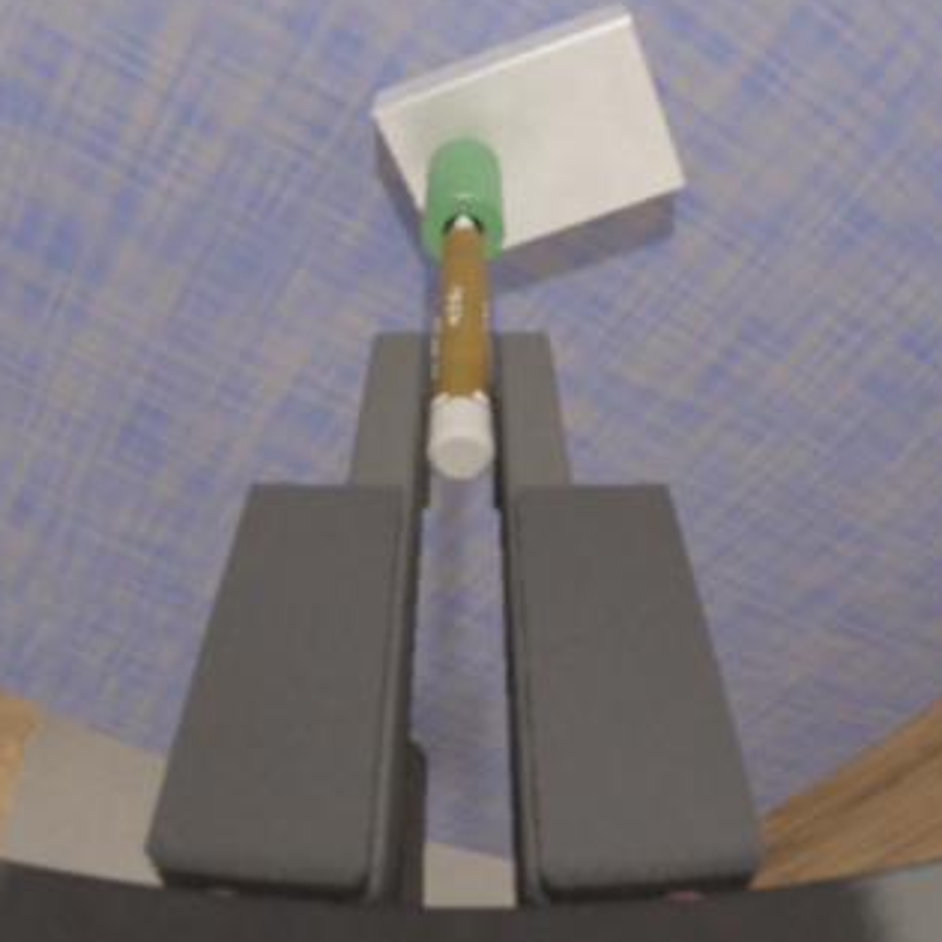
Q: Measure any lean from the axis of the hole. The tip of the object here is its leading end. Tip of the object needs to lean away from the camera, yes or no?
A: No

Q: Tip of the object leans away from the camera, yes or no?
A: Yes

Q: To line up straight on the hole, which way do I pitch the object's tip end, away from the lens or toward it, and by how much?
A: Toward the lens, 7°

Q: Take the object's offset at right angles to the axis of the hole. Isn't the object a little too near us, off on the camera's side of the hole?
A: Yes

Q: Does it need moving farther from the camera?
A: Yes.
